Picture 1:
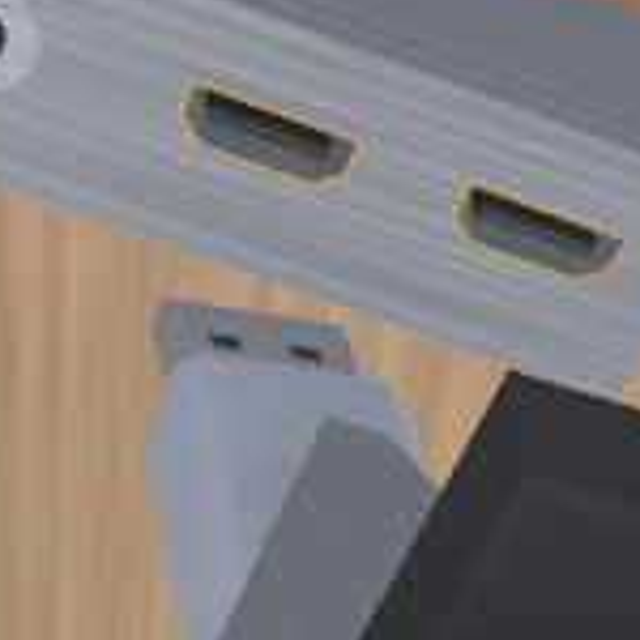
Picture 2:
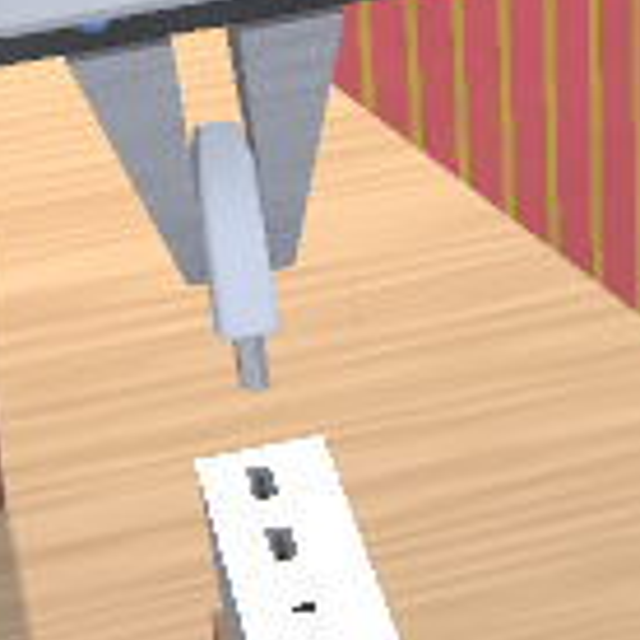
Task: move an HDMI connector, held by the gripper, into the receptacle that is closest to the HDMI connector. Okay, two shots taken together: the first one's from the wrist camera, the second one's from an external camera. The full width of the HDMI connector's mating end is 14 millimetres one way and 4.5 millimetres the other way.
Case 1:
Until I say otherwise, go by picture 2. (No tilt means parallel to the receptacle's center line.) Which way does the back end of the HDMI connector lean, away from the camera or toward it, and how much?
Away from the camera, 17.1 degrees.
